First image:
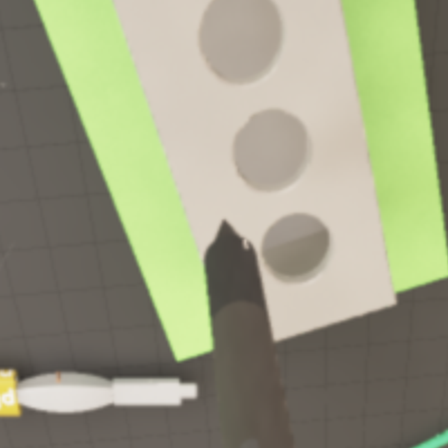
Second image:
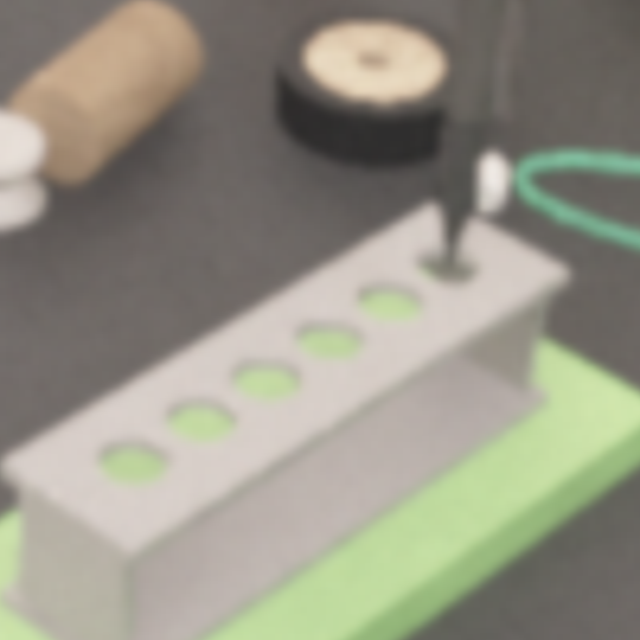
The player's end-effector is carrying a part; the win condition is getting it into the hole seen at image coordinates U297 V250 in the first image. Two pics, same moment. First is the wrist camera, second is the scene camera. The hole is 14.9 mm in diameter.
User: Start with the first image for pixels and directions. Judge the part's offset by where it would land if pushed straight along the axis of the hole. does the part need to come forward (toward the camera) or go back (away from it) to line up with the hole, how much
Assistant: back, 16 mm
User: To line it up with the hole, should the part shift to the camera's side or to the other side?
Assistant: the other side
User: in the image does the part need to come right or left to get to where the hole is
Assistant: right
